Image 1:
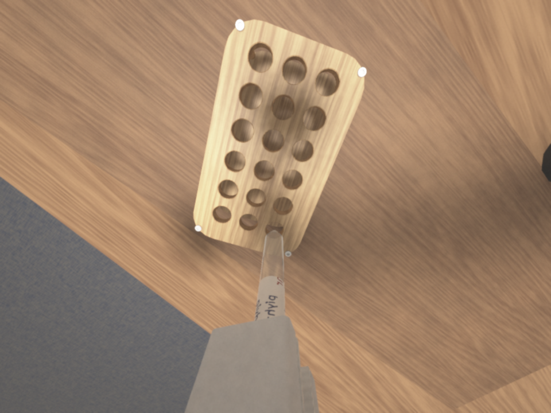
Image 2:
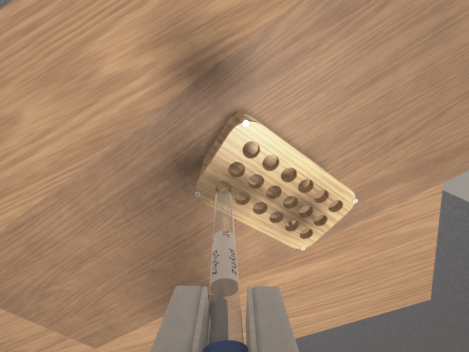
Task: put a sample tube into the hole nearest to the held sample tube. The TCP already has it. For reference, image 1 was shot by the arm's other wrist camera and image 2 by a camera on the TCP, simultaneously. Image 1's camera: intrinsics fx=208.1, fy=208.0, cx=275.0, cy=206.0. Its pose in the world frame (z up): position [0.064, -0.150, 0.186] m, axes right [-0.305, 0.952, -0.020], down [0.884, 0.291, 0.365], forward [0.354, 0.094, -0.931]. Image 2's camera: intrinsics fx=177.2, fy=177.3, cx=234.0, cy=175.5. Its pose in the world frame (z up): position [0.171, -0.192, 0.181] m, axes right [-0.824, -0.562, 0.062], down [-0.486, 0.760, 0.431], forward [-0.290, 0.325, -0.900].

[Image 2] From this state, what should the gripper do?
It's lined up and straight, so slide it straight in.
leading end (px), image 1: [274, 231]
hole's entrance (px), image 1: [274, 230]
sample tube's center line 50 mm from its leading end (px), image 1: [271, 282]
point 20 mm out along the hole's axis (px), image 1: [273, 245]
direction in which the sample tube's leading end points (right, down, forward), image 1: [0.02, -0.37, 0.93]
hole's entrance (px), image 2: [223, 188]
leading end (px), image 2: [223, 189]
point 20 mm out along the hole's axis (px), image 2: [223, 201]
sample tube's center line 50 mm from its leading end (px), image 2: [223, 235]
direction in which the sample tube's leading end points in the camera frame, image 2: [-0.06, -0.43, 0.90]
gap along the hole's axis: 2.3 mm
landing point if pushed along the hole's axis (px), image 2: [223, 188]
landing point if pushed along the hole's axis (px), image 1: [274, 230]
